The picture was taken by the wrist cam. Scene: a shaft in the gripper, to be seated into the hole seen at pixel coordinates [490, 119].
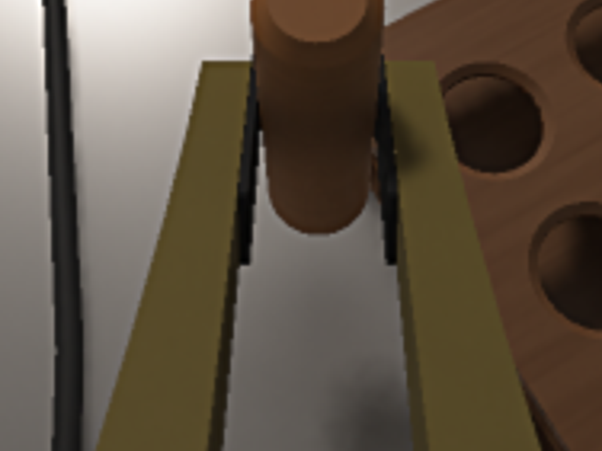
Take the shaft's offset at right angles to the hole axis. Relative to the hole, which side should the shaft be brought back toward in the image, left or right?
Right
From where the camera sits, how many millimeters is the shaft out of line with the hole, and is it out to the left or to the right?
23.9 mm, to the left
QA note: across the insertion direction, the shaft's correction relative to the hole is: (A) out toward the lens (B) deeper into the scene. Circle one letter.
B
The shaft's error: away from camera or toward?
Toward the camera.
